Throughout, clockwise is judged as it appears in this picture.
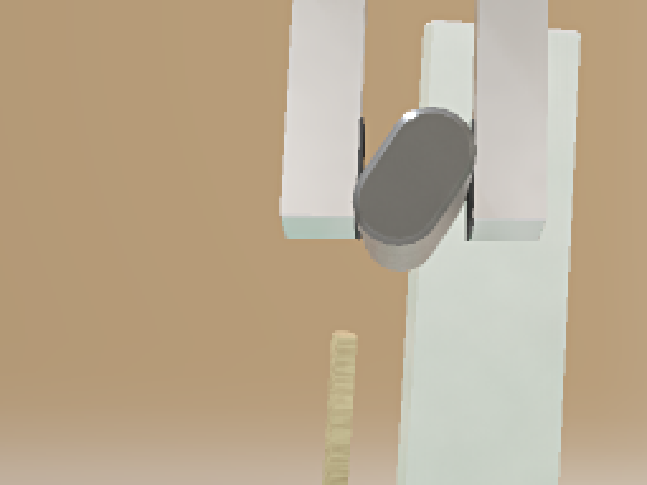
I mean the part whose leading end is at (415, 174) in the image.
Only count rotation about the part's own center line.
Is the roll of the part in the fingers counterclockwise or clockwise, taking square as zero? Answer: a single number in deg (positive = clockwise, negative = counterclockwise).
32

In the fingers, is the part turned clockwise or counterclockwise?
clockwise
